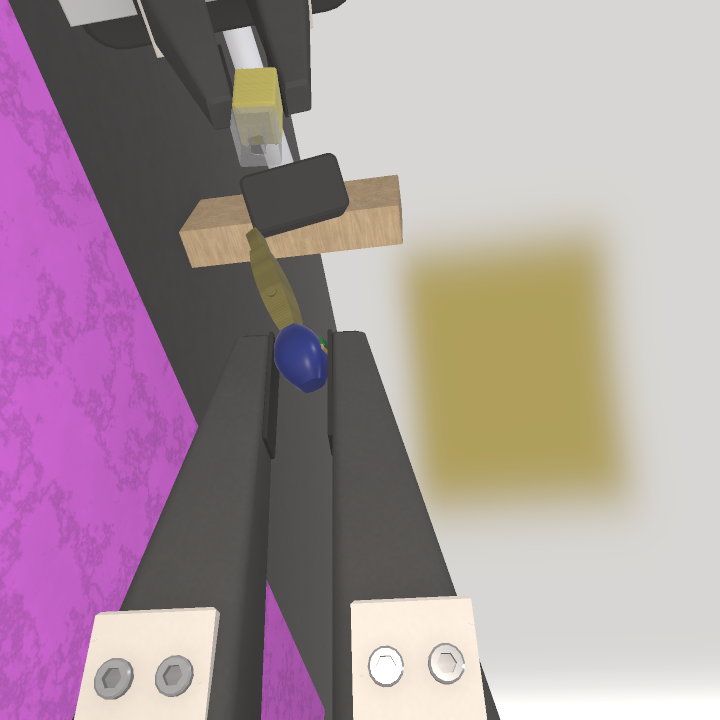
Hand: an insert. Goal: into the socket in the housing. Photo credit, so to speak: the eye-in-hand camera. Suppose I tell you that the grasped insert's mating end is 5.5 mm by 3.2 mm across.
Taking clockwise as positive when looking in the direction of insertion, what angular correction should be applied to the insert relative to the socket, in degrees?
18°

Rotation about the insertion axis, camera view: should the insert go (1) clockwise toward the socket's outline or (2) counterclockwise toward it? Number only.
1

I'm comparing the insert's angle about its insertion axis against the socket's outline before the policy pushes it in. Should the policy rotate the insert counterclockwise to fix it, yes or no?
No.

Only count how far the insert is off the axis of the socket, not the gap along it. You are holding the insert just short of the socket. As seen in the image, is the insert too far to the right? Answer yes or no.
Yes

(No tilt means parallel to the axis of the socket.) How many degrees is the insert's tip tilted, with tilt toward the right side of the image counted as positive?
-18°

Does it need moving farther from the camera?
No.

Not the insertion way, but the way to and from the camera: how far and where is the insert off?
3.1 mm too far from the camera
